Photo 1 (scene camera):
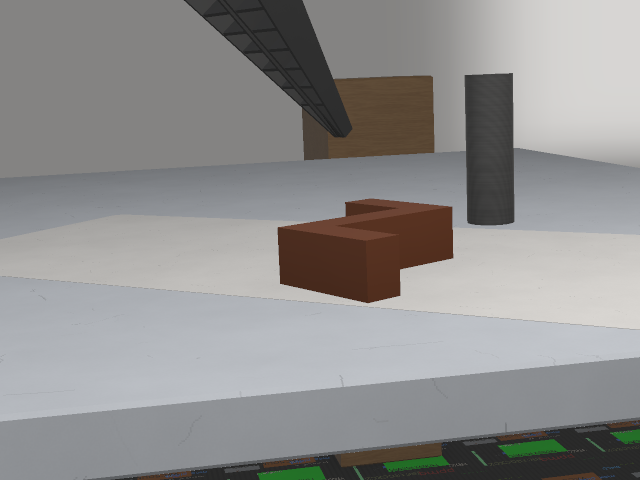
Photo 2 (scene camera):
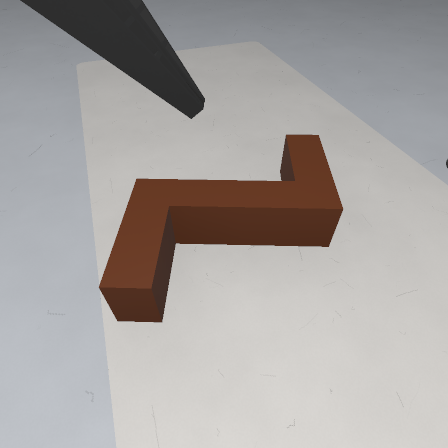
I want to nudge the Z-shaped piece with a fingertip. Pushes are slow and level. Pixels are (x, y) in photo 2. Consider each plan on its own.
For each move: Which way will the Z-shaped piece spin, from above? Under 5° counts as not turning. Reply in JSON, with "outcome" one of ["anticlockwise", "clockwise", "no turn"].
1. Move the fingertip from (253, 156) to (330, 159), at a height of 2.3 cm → {"outcome": "clockwise"}
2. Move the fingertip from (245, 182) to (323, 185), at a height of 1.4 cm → {"outcome": "clockwise"}
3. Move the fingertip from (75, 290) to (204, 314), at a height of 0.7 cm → {"outcome": "anticlockwise"}
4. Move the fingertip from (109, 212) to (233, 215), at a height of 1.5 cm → {"outcome": "no turn"}
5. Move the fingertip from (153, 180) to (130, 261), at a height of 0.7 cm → {"outcome": "anticlockwise"}
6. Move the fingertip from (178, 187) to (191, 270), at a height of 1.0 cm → {"outcome": "anticlockwise"}
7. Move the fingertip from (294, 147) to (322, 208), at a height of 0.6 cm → {"outcome": "clockwise"}
